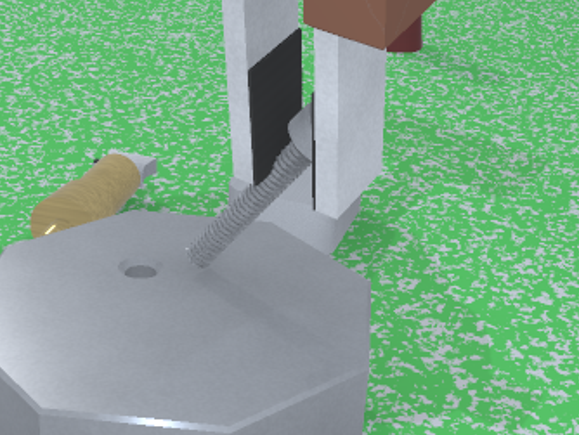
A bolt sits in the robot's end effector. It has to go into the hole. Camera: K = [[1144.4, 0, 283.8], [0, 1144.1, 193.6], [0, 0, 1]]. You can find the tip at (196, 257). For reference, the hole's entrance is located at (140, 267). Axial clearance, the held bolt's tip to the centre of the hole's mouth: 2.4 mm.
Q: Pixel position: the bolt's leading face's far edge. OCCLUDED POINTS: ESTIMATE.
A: (198, 248)
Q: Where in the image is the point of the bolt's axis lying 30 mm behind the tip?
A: (284, 169)
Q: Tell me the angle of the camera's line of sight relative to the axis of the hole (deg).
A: 61°
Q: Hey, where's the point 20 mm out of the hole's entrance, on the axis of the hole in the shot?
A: (141, 179)
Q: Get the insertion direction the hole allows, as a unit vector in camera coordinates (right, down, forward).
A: [-0.06, 0.90, 0.43]
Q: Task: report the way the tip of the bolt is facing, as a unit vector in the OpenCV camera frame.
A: [-0.61, 0.60, 0.53]
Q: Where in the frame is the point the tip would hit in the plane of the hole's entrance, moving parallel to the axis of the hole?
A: (196, 267)
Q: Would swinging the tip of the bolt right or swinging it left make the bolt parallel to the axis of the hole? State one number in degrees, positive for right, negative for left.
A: +33
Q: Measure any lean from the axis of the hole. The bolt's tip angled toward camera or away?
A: away
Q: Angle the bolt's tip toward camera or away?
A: toward
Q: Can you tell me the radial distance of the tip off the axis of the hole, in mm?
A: 11.5 mm
